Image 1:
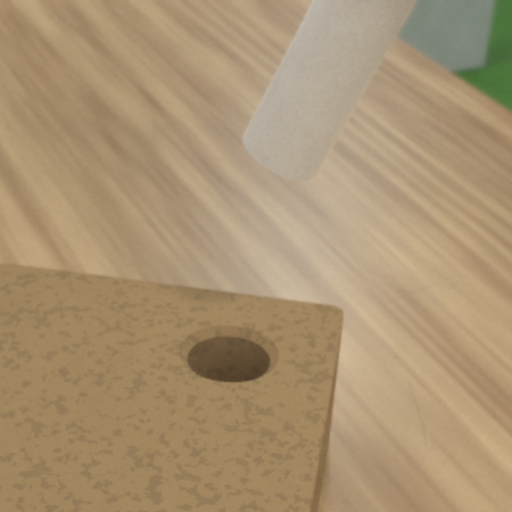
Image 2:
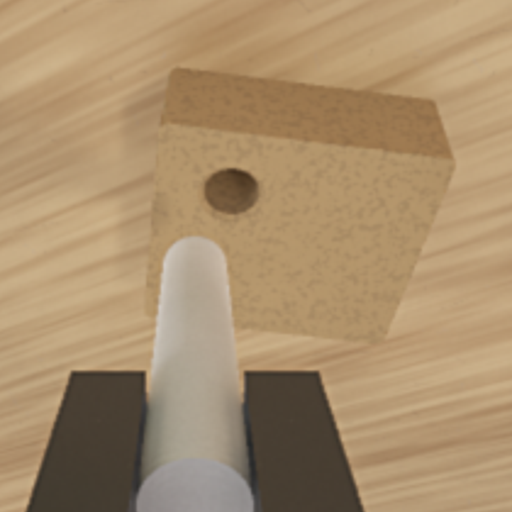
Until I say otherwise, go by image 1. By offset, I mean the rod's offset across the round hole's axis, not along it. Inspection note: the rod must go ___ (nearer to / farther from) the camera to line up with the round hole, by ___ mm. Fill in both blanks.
Nearer to, 8.5 mm
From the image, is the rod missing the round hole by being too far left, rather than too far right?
No
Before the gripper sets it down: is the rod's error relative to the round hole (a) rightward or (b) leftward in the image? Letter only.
a
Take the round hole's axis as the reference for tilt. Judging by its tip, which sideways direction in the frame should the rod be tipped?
Right
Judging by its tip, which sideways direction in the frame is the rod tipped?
Left
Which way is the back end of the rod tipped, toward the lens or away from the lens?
Toward the lens
